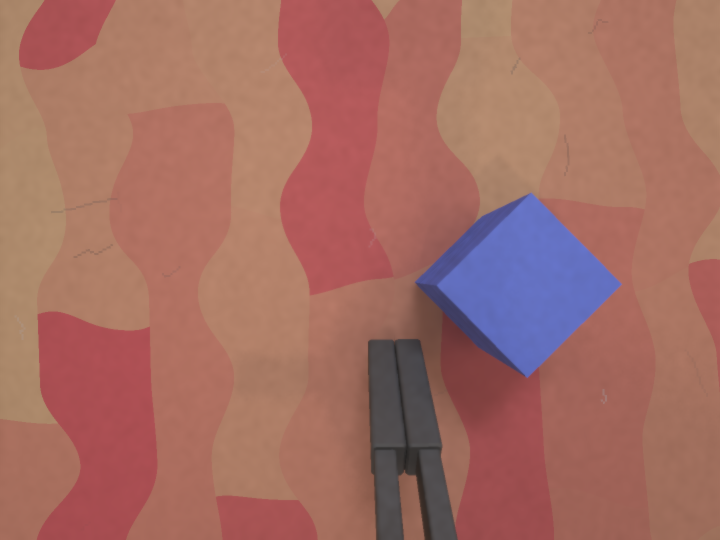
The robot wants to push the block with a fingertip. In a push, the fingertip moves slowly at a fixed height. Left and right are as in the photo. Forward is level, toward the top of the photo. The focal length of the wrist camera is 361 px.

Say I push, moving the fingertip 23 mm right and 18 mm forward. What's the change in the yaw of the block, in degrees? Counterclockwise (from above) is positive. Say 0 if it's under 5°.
0

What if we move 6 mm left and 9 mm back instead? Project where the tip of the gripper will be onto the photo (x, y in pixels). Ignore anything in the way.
[375, 381]
